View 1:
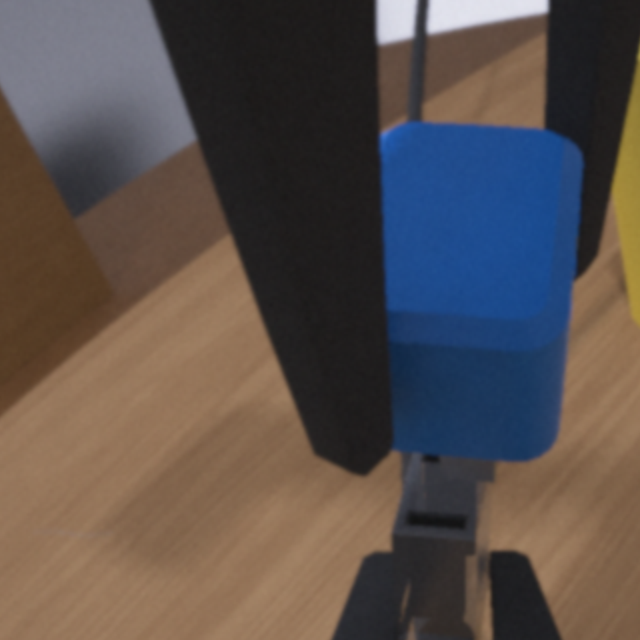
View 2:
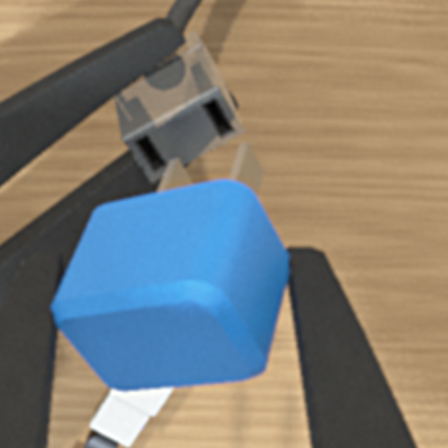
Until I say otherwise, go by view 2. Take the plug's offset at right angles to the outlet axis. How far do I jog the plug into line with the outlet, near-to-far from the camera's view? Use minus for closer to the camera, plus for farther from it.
-2.9 mm
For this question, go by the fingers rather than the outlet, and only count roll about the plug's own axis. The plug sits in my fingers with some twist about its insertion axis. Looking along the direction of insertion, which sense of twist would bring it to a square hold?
Clockwise
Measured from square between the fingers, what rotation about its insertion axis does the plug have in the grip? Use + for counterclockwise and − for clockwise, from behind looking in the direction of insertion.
27°
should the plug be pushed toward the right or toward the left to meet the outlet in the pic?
toward the left
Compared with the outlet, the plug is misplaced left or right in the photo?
Right
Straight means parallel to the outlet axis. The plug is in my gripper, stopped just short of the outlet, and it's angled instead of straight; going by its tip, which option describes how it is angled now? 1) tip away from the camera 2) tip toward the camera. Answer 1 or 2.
2
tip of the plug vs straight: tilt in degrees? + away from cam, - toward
-6°
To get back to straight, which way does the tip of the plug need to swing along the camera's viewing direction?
Away from the camera
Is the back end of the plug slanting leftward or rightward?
It slants leftward.
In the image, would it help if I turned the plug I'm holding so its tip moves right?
No
